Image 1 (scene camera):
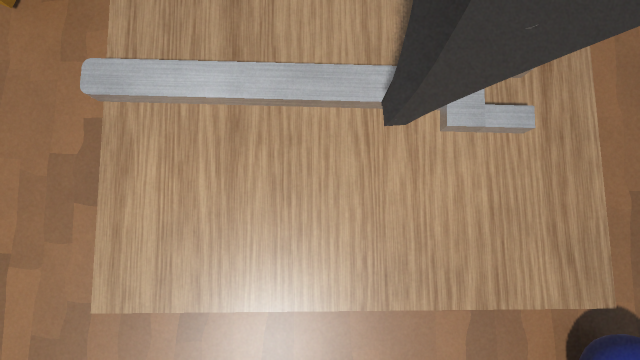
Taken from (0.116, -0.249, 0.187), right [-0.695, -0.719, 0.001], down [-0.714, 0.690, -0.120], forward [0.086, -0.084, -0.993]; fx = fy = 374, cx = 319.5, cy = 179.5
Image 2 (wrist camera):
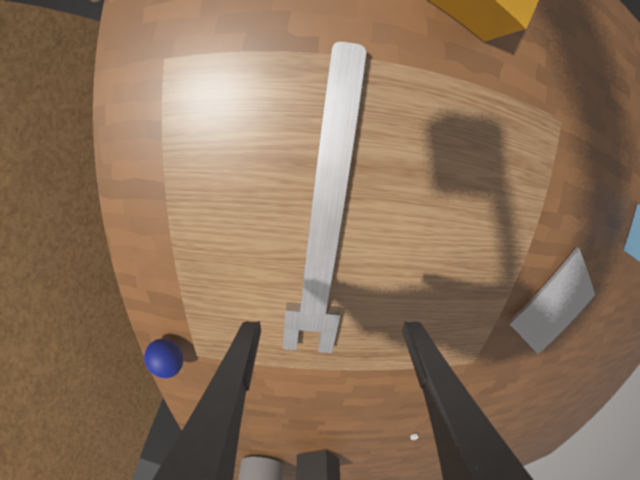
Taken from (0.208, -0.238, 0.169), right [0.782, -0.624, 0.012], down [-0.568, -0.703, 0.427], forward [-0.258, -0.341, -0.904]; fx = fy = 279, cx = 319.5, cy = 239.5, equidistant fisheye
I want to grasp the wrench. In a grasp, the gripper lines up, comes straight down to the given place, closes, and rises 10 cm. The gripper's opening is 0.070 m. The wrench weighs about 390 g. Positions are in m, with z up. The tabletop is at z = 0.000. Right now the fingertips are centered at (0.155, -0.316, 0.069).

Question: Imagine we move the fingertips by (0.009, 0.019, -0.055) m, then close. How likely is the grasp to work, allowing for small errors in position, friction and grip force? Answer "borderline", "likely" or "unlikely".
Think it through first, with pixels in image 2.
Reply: Open fingertips: (263, 239) and (376, 241)
Their height above the table: 0.015 m
Way in: clear.
Between the pads: nothing. They close 0.004 m short of it.
Answer: unlikely
